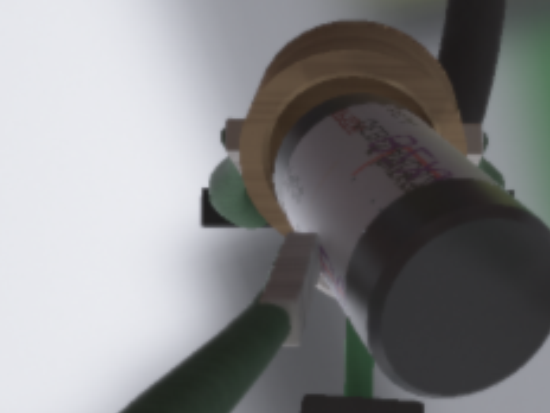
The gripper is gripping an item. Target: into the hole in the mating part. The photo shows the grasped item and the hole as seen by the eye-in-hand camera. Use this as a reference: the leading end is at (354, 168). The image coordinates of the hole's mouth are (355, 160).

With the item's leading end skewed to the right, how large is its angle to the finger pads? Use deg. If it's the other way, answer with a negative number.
-23.2
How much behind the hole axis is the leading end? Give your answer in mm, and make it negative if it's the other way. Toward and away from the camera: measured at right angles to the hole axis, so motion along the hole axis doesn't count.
-2.5
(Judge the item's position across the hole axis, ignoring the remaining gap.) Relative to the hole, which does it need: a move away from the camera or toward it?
away
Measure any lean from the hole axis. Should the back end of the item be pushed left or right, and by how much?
Left, 18.4°
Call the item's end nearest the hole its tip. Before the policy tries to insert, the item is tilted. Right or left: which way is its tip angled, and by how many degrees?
Left, 18.4 degrees
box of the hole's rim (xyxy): [268, 78, 440, 235]
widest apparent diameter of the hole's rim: 172 px
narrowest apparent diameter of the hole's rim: 157 px
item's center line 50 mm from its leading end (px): (425, 250)
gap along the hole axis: 12.4 mm
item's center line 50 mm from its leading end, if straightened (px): (348, 260)
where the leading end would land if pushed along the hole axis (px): (355, 151)
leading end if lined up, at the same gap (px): (354, 178)
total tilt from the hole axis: 18.6 degrees
